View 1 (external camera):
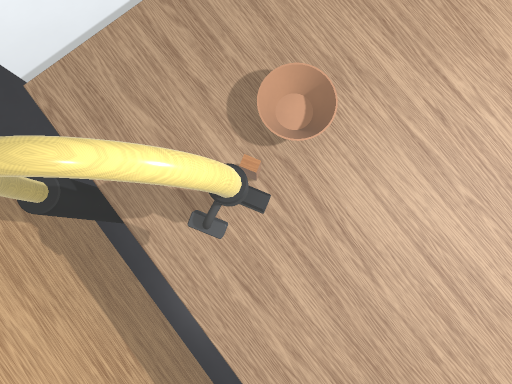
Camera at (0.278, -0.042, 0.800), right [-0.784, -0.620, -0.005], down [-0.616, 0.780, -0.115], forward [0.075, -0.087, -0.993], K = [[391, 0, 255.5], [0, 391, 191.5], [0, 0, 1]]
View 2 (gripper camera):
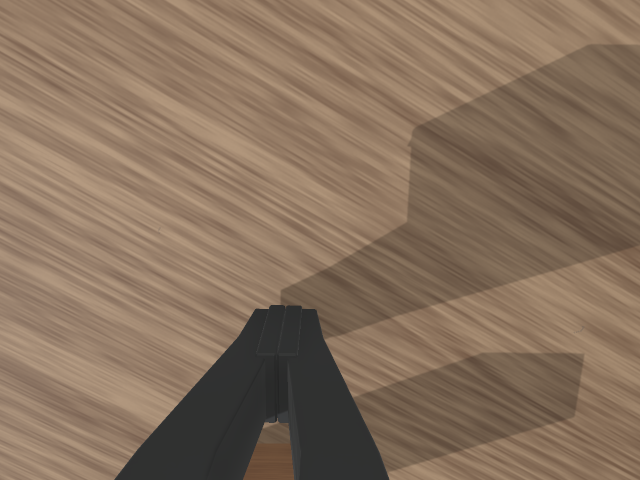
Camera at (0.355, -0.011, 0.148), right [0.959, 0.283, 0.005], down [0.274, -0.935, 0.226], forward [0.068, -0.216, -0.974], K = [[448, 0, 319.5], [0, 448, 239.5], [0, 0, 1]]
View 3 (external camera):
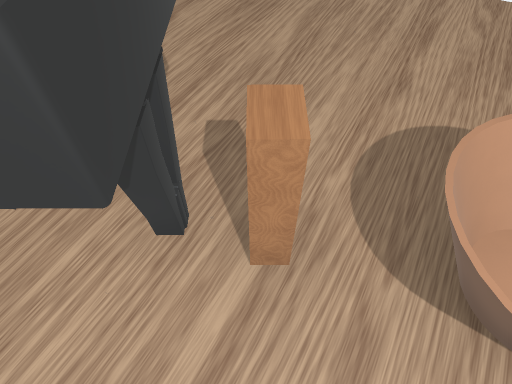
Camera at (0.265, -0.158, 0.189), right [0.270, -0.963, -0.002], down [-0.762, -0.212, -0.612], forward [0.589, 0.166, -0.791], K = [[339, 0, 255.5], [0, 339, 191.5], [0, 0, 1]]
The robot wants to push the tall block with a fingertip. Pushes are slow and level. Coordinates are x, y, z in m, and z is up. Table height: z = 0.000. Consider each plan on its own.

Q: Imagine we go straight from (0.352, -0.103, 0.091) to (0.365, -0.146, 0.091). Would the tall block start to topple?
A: Yes.

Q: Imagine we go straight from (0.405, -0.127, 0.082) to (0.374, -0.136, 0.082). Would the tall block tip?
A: Yes
